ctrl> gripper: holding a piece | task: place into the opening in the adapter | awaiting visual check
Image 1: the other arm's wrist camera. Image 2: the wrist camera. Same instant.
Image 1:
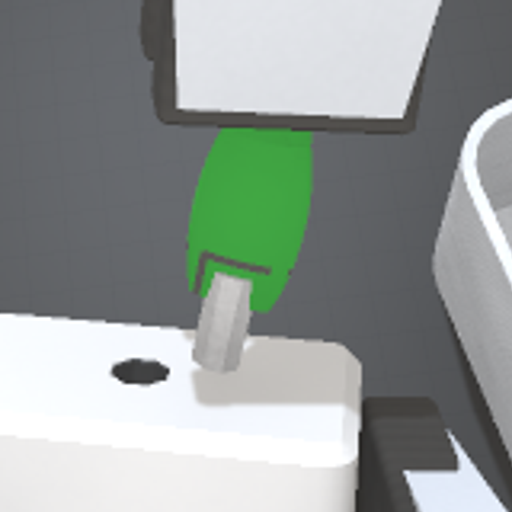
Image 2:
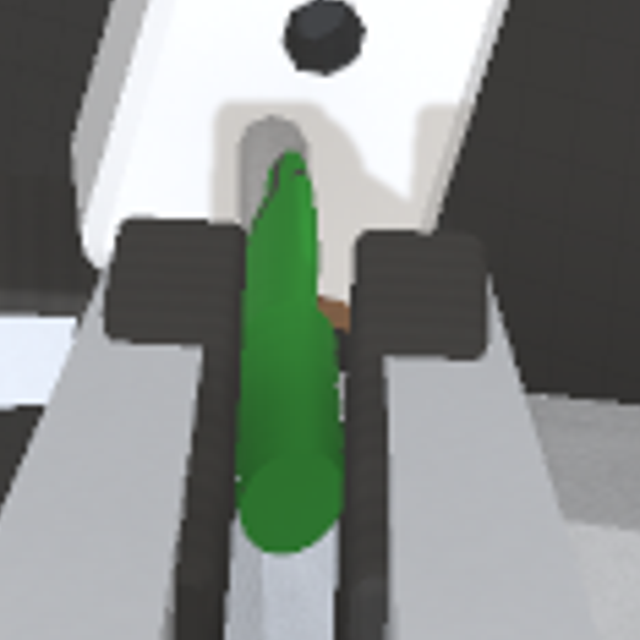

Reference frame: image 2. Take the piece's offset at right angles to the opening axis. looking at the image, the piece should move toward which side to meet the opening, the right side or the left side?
the right side
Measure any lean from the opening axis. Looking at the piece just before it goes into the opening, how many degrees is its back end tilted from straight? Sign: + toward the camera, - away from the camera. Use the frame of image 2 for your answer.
-6.8°
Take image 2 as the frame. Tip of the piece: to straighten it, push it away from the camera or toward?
Away
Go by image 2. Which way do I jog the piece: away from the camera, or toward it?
toward
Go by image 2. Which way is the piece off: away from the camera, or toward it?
away
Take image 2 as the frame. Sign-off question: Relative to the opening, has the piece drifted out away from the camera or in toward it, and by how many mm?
Out away from the camera, 4.9 mm
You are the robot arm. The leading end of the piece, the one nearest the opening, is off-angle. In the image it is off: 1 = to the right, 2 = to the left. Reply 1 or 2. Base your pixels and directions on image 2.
1
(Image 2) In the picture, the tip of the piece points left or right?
right
